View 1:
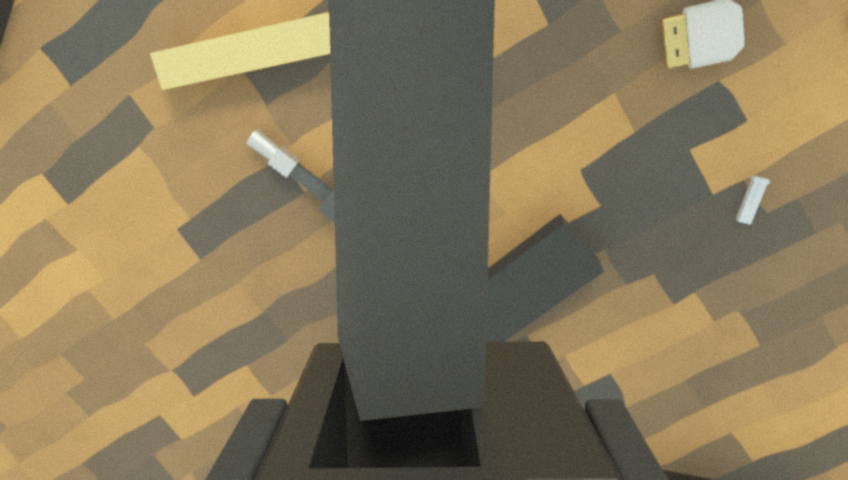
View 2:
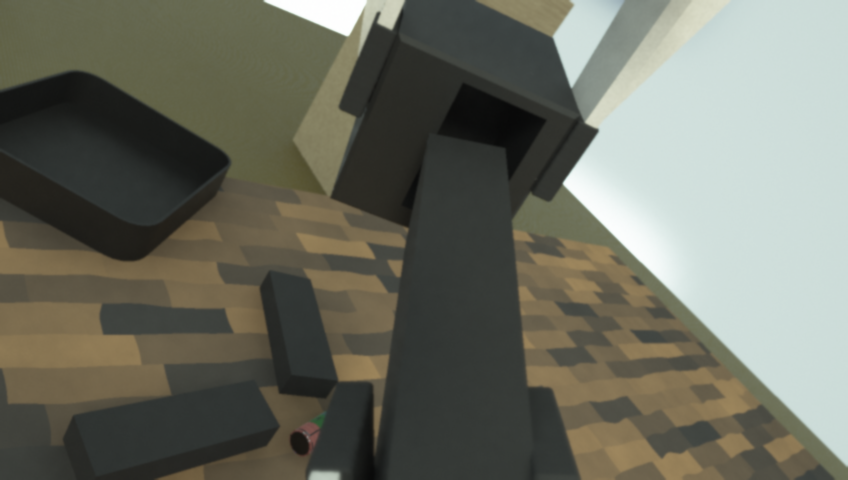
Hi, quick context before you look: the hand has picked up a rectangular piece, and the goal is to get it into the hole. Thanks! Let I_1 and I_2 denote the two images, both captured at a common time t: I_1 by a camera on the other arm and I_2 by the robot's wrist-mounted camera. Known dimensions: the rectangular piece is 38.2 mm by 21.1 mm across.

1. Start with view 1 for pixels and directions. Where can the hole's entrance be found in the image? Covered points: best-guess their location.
x=399, y=399
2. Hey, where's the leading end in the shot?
x=401, y=367
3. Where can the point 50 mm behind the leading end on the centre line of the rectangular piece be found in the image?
x=400, y=104
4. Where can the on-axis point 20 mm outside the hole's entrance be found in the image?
x=397, y=291
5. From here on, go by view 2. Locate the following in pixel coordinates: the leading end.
x=452, y=198
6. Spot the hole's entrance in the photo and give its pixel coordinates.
x=470, y=164
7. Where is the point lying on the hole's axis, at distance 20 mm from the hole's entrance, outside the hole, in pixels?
x=470, y=204
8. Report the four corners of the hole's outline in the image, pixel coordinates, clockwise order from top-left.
x=462, y=82, x=547, y=119, x=476, y=234, x=400, y=205
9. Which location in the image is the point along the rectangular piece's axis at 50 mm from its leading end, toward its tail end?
x=446, y=318
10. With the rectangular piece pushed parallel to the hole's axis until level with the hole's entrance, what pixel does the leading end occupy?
x=452, y=196
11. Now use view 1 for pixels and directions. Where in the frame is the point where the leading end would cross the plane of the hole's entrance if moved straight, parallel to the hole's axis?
x=401, y=372
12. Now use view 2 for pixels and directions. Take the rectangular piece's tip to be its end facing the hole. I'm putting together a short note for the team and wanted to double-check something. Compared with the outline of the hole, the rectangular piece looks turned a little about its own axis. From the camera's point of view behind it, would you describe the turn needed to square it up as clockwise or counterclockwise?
Clockwise
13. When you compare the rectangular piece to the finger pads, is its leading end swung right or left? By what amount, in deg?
right, 1°
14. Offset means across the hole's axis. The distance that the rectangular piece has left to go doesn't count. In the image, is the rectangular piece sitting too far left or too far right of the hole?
Left
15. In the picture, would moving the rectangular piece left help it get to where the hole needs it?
No
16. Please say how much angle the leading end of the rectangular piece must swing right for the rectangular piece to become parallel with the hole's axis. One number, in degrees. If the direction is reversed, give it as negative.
-1
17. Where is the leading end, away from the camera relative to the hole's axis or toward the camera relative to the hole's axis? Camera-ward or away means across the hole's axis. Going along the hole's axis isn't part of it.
away
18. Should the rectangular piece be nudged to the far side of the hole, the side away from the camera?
No
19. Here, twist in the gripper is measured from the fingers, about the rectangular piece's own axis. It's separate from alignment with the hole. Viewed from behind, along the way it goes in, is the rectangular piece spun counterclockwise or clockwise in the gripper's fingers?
clockwise
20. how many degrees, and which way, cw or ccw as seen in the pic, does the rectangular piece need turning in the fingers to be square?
11° ccw
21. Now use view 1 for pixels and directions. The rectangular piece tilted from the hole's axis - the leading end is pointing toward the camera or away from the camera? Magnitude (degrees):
0°
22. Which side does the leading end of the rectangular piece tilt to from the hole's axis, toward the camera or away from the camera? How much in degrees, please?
0°
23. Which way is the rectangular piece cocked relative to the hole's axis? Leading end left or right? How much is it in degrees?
left, 1°
